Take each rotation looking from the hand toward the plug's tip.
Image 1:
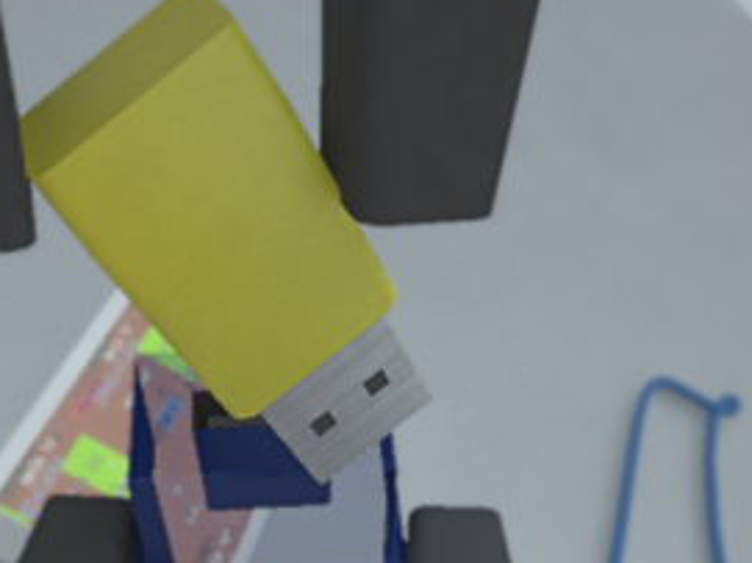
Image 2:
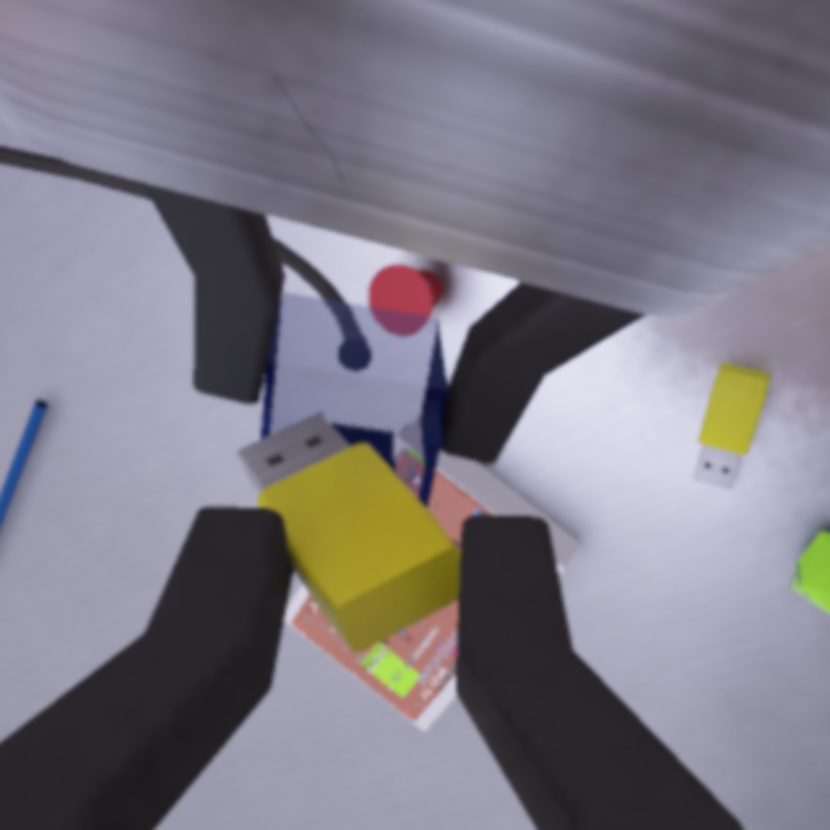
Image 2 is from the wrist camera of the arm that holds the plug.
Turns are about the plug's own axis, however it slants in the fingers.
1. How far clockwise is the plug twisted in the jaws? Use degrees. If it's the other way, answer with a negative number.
-12
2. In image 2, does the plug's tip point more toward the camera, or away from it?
away
